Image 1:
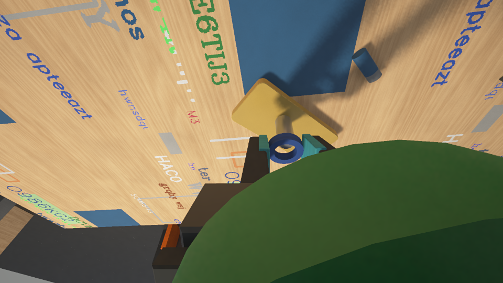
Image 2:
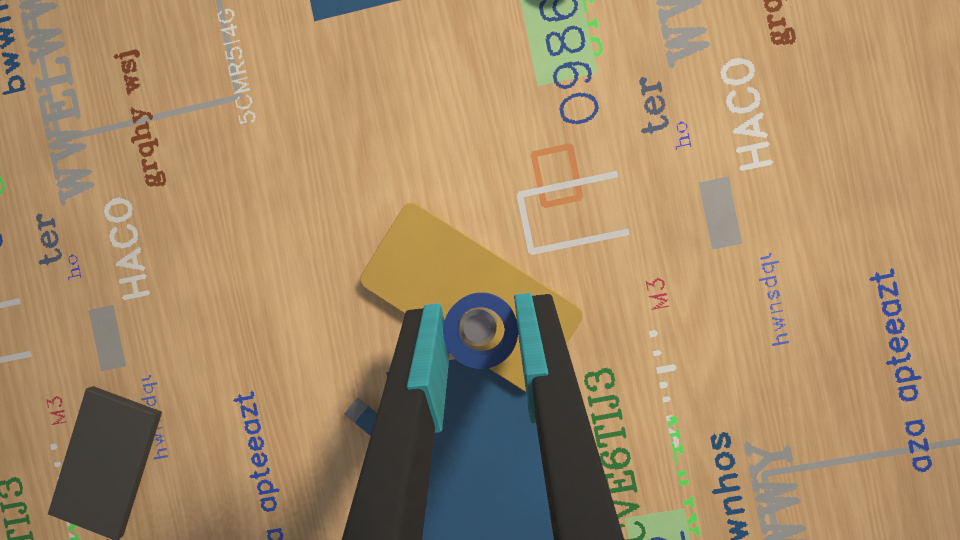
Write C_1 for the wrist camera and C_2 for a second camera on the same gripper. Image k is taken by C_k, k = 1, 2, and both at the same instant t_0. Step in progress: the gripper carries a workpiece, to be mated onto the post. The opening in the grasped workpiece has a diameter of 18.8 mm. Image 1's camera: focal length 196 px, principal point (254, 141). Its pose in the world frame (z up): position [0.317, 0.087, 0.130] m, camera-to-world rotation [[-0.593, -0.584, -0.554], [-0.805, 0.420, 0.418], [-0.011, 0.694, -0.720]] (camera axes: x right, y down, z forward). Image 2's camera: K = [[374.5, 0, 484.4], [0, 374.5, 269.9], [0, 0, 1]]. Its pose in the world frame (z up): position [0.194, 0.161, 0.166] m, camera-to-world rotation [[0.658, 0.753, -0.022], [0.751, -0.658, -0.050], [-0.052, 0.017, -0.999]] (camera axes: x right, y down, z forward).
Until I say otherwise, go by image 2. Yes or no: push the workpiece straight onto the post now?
No. Move the workpiece 1.8 mm left. Then guide it straight on.
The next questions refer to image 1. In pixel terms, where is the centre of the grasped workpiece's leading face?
(284, 145)
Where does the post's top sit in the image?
(286, 144)
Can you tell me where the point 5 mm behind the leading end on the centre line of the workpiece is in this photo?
(285, 149)
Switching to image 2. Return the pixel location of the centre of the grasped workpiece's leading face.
(481, 327)
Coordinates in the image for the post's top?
(477, 328)
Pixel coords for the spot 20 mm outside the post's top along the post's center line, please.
(473, 338)
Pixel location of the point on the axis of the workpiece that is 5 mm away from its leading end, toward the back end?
(480, 330)
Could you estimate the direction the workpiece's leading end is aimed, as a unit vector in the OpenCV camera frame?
[0.05, -0.02, 1.00]
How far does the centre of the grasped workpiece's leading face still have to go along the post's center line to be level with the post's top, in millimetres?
1.4 mm
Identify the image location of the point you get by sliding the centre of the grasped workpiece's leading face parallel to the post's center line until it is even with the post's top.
(481, 327)
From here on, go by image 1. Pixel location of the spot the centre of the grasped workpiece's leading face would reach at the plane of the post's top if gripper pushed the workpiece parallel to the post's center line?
(284, 144)
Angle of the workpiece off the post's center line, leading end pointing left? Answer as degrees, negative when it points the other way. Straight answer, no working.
-0.1
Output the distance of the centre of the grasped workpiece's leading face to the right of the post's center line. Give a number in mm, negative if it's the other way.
-1.8
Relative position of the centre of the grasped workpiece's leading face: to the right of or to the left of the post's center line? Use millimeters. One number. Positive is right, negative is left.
-1.8
